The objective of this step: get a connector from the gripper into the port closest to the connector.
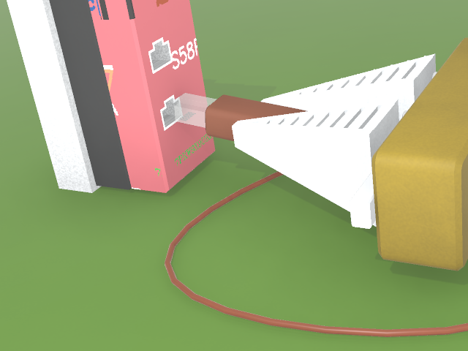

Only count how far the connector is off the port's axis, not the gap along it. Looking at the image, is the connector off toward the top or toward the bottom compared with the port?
It's off toward the top of the image.
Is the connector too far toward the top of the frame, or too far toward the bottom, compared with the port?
Too far toward the top
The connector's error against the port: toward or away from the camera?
Away
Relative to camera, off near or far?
Far
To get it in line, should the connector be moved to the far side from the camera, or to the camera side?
To the camera side, 6 mm.
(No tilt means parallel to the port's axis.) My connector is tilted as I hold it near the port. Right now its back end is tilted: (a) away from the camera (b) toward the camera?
a
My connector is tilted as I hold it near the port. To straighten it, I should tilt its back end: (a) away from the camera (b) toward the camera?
b
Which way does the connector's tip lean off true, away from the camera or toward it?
Toward
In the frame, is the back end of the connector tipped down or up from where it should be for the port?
down
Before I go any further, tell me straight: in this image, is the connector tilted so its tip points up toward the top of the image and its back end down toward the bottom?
Yes
